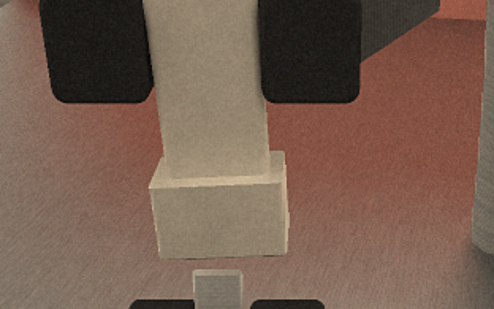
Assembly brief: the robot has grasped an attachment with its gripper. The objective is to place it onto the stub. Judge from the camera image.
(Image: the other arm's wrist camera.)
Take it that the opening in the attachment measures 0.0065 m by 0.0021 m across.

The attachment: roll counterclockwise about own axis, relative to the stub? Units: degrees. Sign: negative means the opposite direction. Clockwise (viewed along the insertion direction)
0
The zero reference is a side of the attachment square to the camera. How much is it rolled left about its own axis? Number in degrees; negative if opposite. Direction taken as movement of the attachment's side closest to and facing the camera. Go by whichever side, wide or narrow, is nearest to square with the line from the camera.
8
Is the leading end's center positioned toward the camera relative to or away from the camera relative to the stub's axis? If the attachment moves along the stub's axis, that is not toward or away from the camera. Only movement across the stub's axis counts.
toward
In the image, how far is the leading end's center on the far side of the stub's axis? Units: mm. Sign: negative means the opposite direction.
-1.7
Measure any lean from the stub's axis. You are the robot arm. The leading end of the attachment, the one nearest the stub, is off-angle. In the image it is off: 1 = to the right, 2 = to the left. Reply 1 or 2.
1
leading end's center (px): [226, 240]
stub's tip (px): [217, 272]
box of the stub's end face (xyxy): [192, 269, 242, 275]
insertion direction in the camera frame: [0.00, 0.86, 0.51]
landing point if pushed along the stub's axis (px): [229, 278]
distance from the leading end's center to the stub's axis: 2.2 mm
